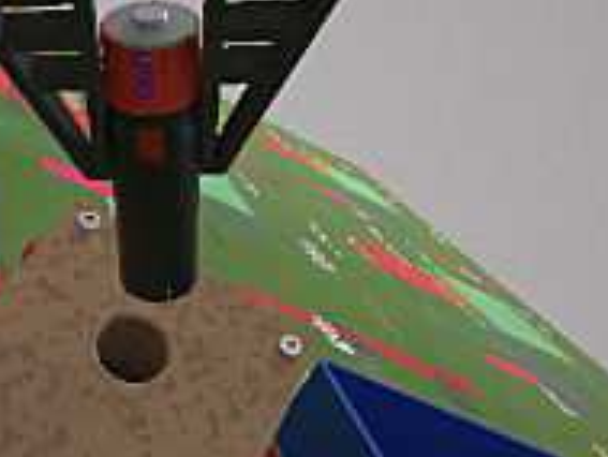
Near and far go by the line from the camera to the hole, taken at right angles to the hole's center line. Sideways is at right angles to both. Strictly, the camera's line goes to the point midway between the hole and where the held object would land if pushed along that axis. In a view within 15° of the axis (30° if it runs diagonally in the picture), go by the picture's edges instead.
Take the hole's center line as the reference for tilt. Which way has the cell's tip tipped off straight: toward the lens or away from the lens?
Toward the lens, by 6°.

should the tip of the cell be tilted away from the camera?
yes

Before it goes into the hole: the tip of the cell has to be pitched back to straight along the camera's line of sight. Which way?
Away from the lens

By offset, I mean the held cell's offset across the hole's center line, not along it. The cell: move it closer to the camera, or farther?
Closer

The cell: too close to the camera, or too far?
Too far

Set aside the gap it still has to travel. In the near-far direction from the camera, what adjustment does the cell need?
Move it nearer the camera.

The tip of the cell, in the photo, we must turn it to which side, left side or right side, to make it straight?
left

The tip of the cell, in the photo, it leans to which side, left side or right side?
right

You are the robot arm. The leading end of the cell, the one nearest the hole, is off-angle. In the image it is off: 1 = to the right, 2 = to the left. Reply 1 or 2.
1
